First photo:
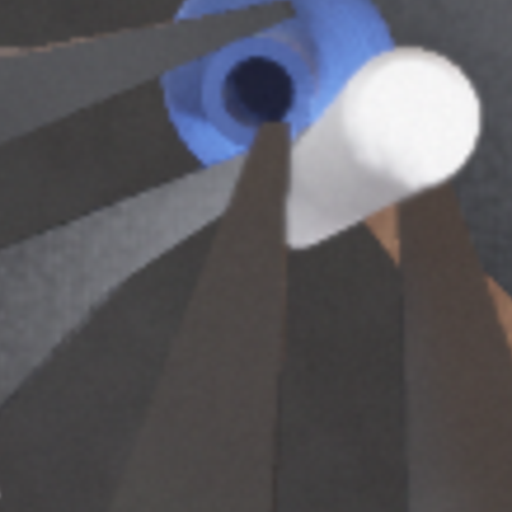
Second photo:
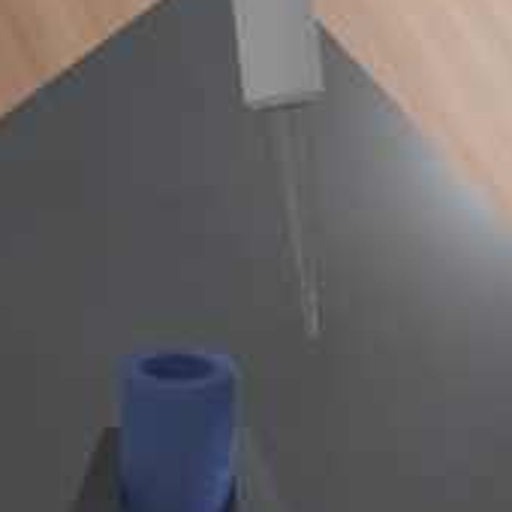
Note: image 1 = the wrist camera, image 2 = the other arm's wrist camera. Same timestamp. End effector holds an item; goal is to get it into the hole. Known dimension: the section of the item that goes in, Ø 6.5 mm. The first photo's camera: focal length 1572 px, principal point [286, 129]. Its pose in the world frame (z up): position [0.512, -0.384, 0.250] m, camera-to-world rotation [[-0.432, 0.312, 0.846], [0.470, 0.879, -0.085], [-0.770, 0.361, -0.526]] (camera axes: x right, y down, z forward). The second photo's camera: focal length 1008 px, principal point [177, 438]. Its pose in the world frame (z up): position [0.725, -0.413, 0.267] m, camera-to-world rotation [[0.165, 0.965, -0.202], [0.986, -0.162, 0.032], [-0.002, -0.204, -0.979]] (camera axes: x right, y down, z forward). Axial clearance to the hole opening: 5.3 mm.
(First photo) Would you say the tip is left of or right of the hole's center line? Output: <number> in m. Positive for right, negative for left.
0.0027
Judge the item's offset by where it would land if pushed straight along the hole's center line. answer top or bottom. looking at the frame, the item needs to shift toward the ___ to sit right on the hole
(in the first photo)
top
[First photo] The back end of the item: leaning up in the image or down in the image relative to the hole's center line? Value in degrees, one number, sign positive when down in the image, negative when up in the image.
-12
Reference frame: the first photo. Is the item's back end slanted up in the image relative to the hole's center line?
yes
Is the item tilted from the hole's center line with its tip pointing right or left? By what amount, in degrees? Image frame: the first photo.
8° left
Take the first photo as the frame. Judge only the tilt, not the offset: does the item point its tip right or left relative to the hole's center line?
left
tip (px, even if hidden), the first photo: [276, 223]
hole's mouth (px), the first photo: [258, 93]
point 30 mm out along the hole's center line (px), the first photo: [243, 107]
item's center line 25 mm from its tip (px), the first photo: [296, 207]
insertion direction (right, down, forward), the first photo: [0.04, -0.08, 1.00]
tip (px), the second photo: [311, 337]
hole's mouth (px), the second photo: [177, 366]
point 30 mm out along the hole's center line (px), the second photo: [177, 125]
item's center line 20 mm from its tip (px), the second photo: [292, 171]
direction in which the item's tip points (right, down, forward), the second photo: [0.14, 0.97, 0.20]
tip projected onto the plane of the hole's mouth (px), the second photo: [308, 377]
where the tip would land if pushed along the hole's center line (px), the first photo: [278, 218]
